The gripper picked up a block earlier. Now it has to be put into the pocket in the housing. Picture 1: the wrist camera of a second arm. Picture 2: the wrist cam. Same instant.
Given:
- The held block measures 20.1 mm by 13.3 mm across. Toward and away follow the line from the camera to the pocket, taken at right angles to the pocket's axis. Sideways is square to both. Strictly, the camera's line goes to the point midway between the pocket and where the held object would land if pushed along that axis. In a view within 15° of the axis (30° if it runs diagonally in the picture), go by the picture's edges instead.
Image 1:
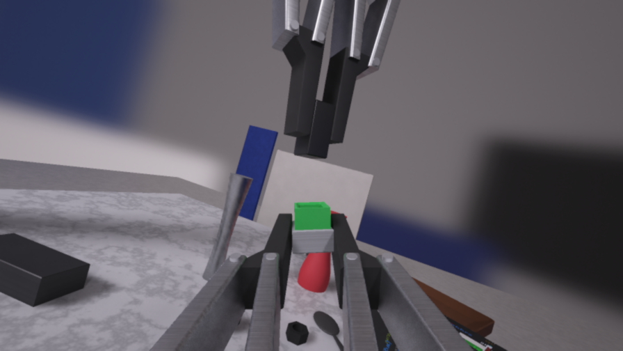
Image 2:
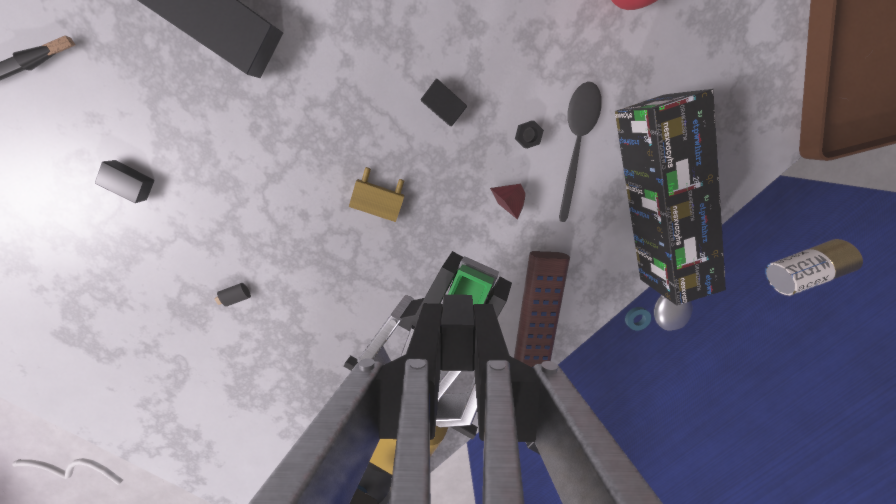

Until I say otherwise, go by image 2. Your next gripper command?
Tilt the block's tail end 11° left, pivoting on its tip. Turn it 22° clockwise, as seen from its tail end. Shift the block 2 mm away from the camera. Then push it straight in.
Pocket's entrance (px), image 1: [310, 204]
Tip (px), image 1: [309, 157]
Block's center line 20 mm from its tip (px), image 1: [315, 123]
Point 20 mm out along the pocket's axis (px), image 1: [310, 170]
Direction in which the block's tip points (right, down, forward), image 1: [-0.17, 0.99, -0.02]
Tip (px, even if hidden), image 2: [457, 314]
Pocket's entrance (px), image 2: [465, 298]
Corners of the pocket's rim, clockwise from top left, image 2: [461, 276], [485, 287], [470, 319], [447, 309]
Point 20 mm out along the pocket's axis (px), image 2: [459, 312]
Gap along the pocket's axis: 28 mm
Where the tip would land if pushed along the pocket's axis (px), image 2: [467, 294]
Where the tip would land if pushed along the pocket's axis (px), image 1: [310, 204]
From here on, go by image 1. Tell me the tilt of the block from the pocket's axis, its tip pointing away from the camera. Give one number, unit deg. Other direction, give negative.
-2
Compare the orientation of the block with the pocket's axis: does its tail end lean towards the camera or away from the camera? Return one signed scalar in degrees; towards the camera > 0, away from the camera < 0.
-2
